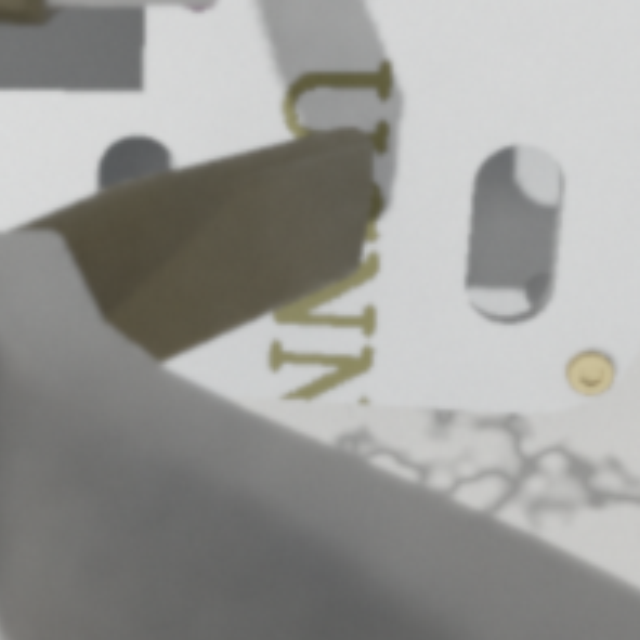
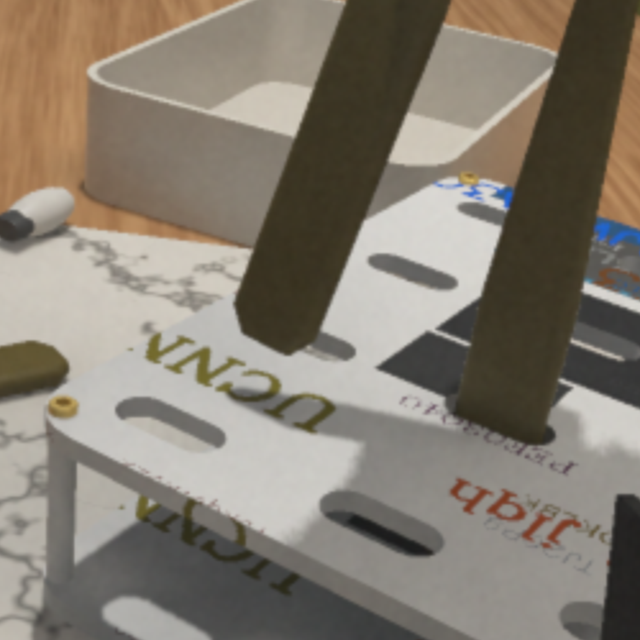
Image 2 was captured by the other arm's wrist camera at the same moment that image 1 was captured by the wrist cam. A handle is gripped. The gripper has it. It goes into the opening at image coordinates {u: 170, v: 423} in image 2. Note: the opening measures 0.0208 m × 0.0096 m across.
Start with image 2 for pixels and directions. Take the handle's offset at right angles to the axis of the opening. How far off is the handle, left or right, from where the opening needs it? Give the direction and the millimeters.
14.5 mm right

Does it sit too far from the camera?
Yes.

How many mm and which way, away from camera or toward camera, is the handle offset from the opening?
11.8 mm away from the camera.

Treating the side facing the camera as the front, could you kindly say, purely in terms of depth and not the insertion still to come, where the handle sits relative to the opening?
Behind it

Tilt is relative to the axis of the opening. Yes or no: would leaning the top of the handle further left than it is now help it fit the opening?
yes

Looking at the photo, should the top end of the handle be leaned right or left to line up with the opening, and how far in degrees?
Left, 14°

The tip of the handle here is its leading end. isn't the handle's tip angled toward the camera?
yes

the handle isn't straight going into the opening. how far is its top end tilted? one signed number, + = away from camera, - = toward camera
+16°
